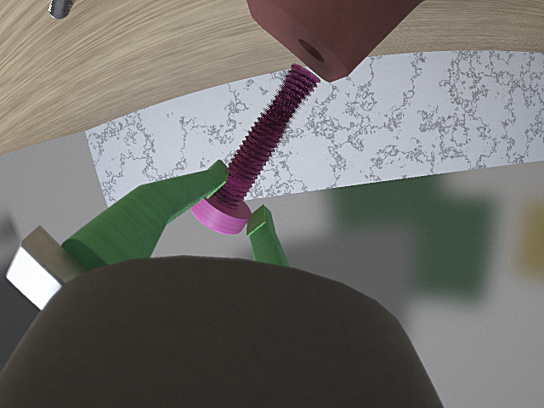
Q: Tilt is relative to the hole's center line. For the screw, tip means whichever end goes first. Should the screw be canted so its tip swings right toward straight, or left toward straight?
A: Right
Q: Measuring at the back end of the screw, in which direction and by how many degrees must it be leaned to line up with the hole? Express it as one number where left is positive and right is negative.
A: +9°
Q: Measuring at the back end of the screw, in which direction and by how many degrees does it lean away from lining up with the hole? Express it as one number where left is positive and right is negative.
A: -9°
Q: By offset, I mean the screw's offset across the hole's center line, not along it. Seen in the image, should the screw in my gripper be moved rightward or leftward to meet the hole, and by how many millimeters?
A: Leftward, 5 mm
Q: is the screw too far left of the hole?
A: no
